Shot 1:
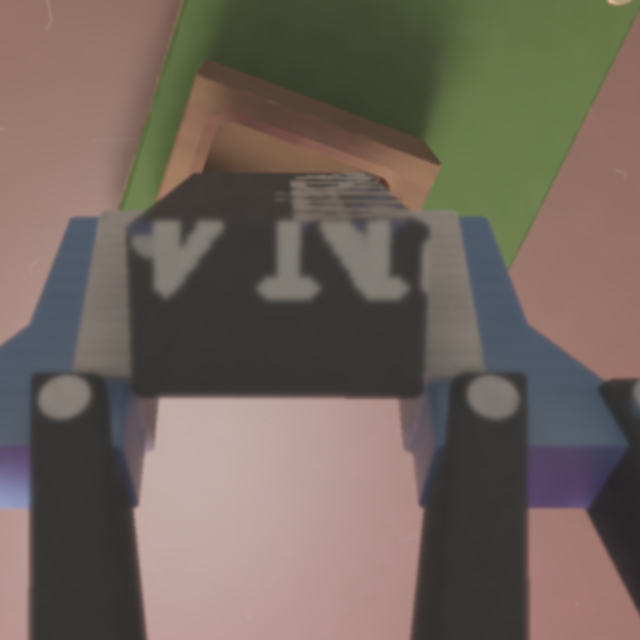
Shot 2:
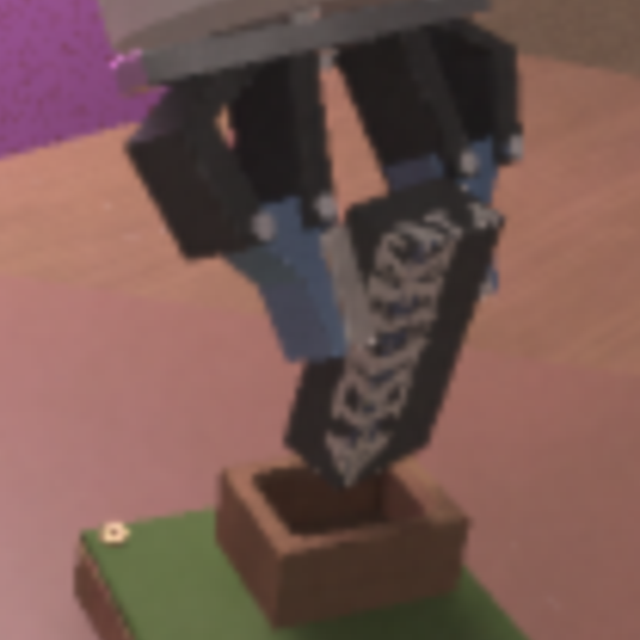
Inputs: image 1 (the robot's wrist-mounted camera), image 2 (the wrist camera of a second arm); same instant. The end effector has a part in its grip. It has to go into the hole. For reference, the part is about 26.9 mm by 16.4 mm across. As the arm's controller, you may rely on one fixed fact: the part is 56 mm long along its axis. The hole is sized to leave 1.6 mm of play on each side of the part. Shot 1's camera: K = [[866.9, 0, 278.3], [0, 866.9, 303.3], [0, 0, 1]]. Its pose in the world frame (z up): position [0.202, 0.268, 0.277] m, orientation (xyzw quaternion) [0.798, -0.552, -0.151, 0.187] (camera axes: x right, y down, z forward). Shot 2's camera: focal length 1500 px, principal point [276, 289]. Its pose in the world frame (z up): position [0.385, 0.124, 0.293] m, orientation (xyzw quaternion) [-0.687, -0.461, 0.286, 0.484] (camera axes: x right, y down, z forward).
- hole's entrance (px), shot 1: [287, 208]
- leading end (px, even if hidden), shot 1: [280, 226]
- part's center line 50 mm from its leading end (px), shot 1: [278, 299]
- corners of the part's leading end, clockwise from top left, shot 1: [195, 177], [364, 177], [362, 274], [197, 274]
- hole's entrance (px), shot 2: [344, 492]
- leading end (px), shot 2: [355, 447]
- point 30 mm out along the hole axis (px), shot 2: [361, 362]
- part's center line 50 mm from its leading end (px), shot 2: [420, 236]
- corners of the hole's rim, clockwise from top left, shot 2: [256, 477], [387, 454], [432, 507], [296, 533]
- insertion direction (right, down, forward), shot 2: [-0.09, 0.89, 0.45]
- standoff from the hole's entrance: 10.4 mm
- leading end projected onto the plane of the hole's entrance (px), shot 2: [349, 490]
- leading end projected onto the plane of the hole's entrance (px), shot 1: [280, 207]
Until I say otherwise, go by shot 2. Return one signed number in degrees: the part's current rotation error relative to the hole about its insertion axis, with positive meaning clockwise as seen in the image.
-20
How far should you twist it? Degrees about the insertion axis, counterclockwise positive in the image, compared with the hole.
-20
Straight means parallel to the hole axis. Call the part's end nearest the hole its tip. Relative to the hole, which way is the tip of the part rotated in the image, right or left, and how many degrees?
Left, 7 degrees
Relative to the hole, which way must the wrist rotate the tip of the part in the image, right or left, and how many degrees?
Right, 7 degrees
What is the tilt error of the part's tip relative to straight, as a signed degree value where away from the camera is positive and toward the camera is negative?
+6°
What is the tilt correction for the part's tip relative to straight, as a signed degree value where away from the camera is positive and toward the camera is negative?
-6°
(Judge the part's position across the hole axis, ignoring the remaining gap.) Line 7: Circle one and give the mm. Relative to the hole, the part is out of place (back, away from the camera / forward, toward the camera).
Back, away from the camera, 0.8 mm
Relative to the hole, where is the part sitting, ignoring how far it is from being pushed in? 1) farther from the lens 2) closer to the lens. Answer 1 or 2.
1
